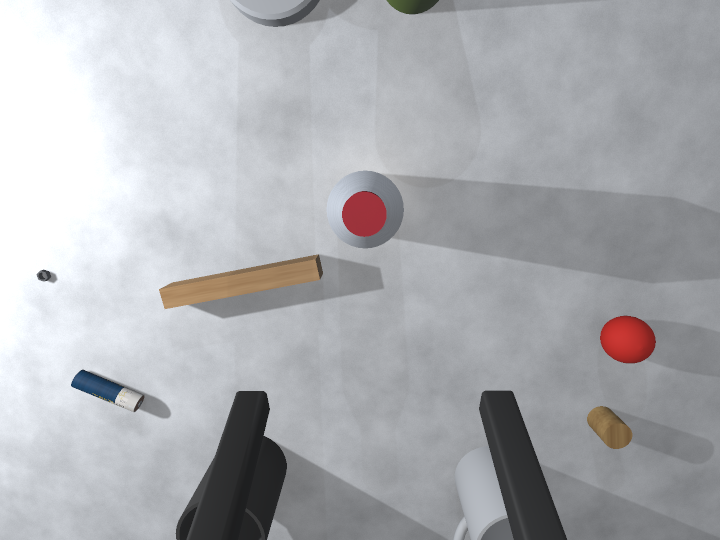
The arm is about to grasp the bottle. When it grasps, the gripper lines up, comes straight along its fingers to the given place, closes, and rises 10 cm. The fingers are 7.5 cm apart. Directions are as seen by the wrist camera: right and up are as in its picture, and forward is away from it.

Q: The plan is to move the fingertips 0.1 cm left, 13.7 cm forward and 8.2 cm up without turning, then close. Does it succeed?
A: Yes

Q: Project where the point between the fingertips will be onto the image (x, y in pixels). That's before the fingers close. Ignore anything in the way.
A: (365, 217)

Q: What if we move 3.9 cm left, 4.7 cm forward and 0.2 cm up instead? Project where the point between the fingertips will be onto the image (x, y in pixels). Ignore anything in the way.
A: (286, 365)

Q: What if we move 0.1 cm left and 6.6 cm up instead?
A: (371, 215)

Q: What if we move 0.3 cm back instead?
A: (373, 402)

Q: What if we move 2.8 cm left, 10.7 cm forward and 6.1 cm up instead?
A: (321, 244)

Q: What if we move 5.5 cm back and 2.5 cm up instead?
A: (381, 363)

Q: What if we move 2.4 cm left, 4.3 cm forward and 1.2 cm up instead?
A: (318, 345)

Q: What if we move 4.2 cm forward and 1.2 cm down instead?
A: (370, 398)

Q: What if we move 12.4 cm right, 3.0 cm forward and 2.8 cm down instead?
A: (663, 445)
